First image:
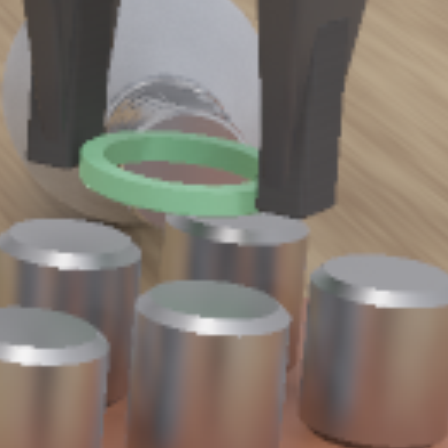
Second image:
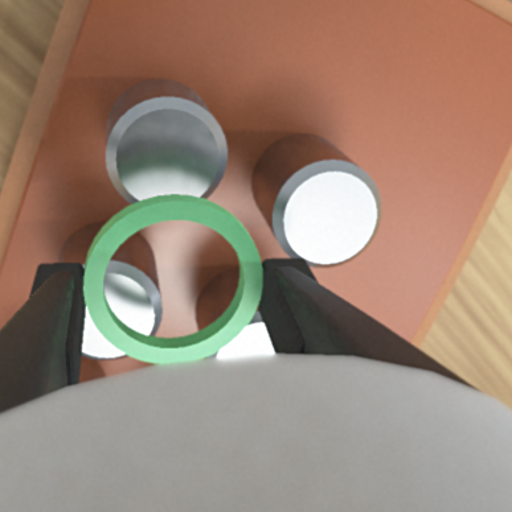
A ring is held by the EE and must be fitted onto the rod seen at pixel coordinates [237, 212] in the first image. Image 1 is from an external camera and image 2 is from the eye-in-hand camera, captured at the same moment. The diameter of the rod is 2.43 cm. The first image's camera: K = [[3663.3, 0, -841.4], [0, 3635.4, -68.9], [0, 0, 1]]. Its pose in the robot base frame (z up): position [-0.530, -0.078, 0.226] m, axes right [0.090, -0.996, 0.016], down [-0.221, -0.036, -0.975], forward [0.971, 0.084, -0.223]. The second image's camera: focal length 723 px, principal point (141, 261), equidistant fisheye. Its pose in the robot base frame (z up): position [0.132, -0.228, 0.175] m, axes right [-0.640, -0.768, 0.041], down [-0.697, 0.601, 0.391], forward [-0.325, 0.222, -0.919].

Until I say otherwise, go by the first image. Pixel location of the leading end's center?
(182, 185)
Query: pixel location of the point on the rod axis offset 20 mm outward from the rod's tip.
(247, 103)
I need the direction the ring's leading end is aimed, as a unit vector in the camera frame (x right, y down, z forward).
[-0.03, 0.97, 0.25]
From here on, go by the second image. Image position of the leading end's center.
(171, 277)
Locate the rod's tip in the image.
(167, 159)
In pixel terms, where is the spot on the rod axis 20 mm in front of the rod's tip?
(176, 189)
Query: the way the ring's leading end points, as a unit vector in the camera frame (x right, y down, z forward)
[-0.07, -0.40, 0.92]
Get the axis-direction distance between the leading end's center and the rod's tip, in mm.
9.4
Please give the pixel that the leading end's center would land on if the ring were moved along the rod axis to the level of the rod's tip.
(168, 258)
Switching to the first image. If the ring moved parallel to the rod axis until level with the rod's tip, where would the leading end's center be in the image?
(177, 237)
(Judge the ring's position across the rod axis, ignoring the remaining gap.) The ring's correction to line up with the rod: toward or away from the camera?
Away
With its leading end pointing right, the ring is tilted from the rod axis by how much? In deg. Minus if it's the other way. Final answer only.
-1
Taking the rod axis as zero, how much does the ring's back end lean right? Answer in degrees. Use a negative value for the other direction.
+1
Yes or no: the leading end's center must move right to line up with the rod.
yes
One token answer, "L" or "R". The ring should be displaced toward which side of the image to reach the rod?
R
